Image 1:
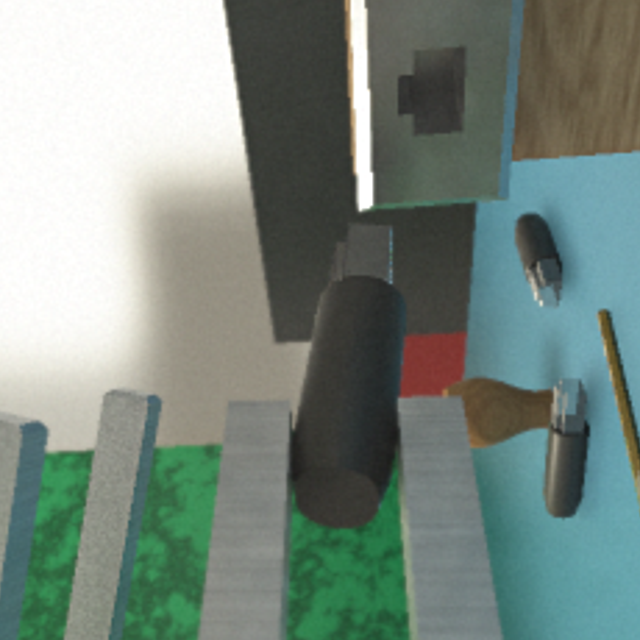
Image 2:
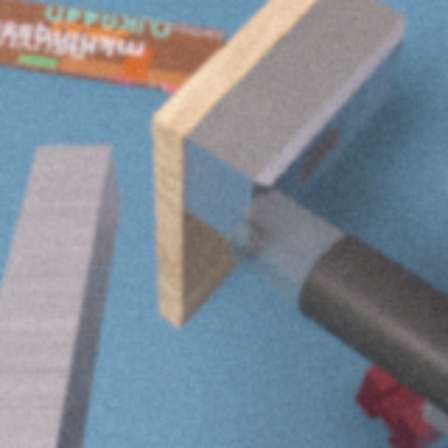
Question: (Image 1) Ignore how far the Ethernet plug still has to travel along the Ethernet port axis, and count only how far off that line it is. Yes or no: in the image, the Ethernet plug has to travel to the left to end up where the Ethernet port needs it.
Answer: No

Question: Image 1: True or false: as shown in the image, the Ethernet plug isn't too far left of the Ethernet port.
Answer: False

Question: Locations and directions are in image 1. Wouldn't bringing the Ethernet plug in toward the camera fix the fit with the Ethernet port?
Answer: Yes

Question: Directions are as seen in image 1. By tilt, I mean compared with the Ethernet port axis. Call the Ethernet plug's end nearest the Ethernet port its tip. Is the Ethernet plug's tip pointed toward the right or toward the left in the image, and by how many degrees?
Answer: Toward the right, 7.0°

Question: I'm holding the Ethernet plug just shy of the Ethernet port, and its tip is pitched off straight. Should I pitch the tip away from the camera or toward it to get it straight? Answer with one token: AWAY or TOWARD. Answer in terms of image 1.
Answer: AWAY

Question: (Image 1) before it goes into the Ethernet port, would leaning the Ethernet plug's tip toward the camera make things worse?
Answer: yes
